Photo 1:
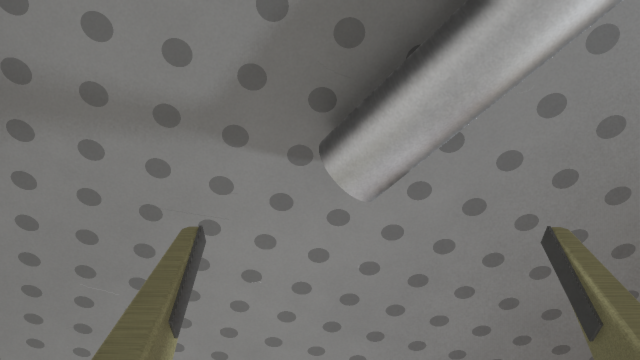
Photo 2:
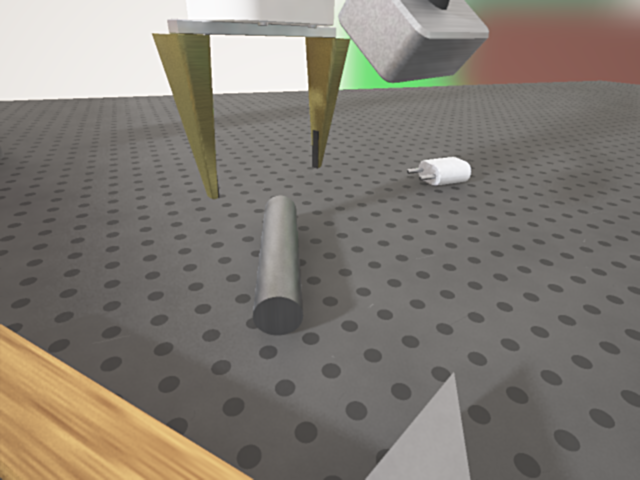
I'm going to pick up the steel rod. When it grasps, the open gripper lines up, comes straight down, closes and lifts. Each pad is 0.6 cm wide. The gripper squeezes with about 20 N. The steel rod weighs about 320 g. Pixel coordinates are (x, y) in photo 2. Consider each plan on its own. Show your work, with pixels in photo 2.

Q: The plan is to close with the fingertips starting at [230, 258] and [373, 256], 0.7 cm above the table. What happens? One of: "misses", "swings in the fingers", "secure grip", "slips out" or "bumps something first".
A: Way in: clear.
The fingers overlap it by 1.5 cm from their tips.
Width at the pads: 2.1 cm
Once gripped, the pads press on it head-on.
Weight: about 320 g
Center of mass: [279, 251], 0.0 cm horizontally from the middle of where it's gripped
The pads can hold that.
Answer: secure grip

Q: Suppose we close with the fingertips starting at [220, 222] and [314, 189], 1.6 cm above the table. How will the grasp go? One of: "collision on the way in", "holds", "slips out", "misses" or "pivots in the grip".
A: Way in: clear.
The fingers overlap it by 0.6 cm from their tips.
They meet a corner or a slope.
That's too steep for friction to hold.
Answer: slips out

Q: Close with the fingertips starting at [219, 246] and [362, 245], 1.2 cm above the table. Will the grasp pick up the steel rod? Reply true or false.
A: Way in: clear.
The fingers overlap it by 1.0 cm from their tips.
Width at the pads: 2.1 cm
Once gripped, the pads press on it about 5° from head-on.
Weight: about 320 g
Center of mass: [279, 251], 0.4 cm horizontally from the middle of where it's gripped
The pads can hold that.
Answer: true

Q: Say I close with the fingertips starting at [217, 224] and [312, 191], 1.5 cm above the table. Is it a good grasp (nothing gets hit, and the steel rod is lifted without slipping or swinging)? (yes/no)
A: Way in: clear.
The fingers overlap it by 0.7 cm from their tips.
They meet a corner or a slope.
That's too steep for friction to hold.
Answer: no

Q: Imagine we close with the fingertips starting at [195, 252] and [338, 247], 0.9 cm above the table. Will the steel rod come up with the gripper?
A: Way in: clear.
The fingers overlap it by 1.3 cm from their tips.
Width at the pads: 2.1 cm
Once gripped, the pads press on it head-on.
Weight: about 320 g
Center of mass: [279, 251], 0.5 cm horizontally from the middle of where it's gripped
The pads can hold that.
Answer: Yes
